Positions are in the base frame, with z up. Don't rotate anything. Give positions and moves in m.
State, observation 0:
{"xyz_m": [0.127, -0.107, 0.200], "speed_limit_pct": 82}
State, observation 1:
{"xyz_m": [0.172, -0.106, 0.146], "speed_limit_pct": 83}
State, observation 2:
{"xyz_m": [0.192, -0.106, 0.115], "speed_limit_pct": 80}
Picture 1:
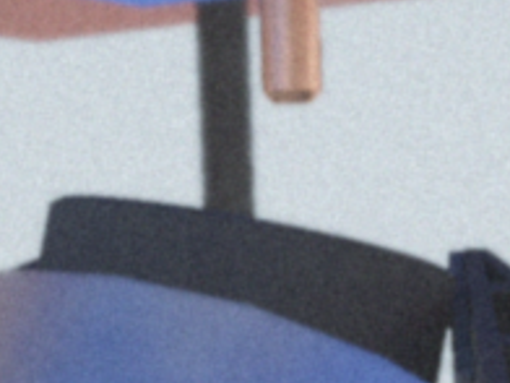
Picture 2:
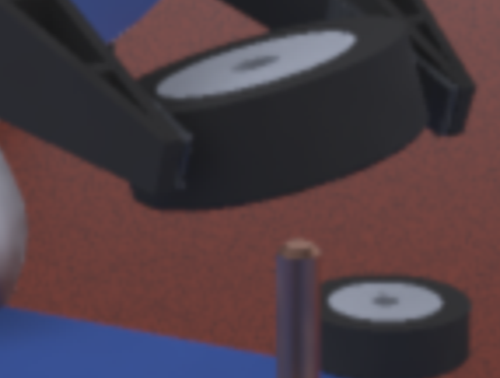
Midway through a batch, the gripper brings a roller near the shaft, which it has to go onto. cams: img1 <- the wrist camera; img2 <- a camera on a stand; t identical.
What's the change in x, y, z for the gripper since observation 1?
[0.020, 0.000, -0.031]
